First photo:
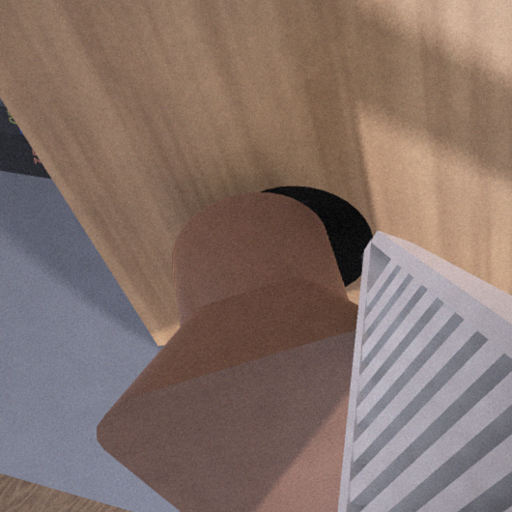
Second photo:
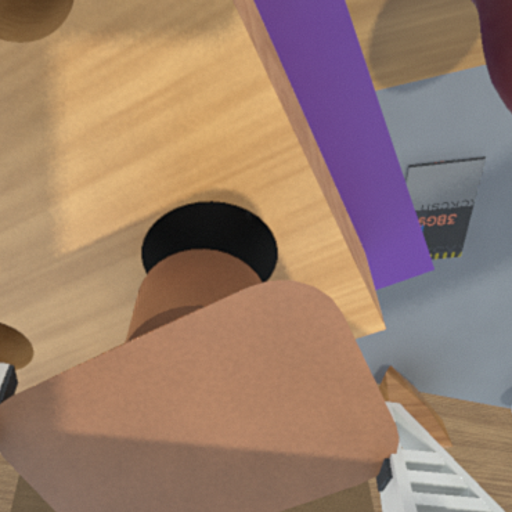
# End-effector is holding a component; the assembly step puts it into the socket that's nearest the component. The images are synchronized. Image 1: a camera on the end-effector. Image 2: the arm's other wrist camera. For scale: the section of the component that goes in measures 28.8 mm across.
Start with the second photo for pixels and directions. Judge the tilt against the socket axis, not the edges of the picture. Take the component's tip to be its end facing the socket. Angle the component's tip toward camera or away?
toward

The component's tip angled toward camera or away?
away

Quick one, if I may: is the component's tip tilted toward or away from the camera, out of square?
Away

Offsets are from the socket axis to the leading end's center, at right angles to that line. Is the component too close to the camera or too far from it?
Too far

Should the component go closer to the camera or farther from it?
Closer

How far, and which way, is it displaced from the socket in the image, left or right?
2 mm left

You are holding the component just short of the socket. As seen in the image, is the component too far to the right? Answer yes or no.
No

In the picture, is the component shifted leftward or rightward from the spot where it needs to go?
It's shifted leftward.
